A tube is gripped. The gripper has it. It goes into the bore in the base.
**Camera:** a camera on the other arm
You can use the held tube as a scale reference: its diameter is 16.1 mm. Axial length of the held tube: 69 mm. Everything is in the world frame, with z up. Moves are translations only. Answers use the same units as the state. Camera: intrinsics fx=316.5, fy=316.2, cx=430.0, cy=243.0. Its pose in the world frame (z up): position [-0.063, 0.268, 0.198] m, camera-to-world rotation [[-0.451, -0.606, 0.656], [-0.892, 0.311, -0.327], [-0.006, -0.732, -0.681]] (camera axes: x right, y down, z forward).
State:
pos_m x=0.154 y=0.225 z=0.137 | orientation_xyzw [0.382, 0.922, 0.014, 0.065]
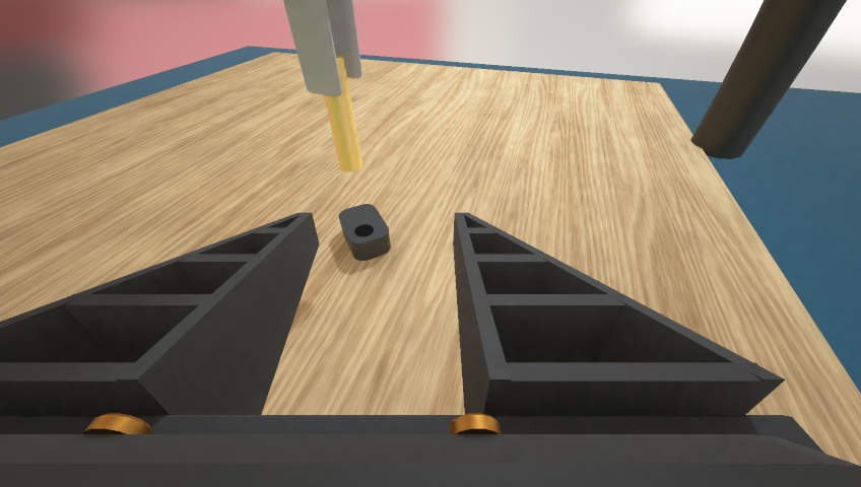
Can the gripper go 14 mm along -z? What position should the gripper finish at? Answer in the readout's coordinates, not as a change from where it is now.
x=0.154 y=0.225 z=0.123
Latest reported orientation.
[0.382, 0.922, 0.014, 0.065]
